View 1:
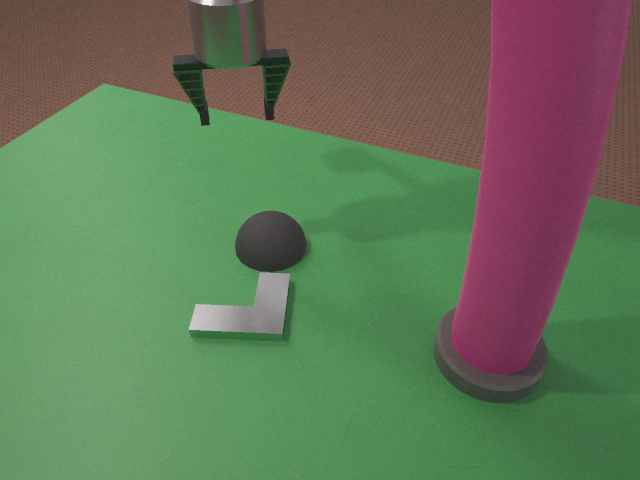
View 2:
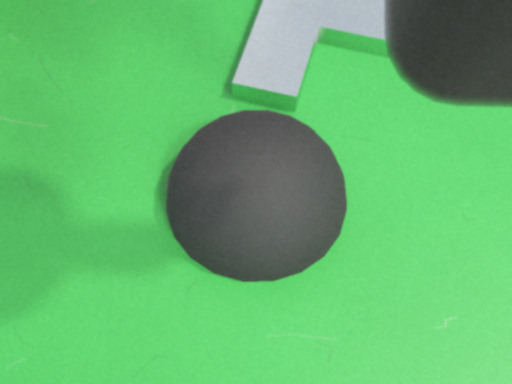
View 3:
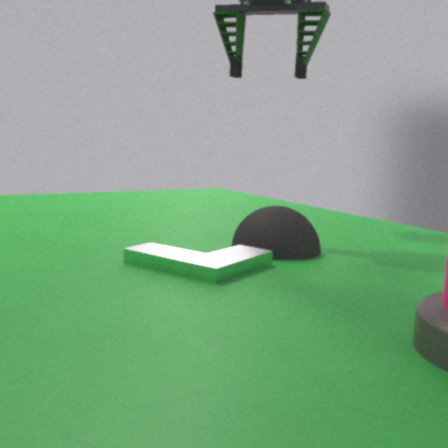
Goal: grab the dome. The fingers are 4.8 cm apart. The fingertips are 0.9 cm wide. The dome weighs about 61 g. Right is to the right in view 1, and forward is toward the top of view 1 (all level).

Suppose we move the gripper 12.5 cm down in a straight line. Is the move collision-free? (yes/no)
no
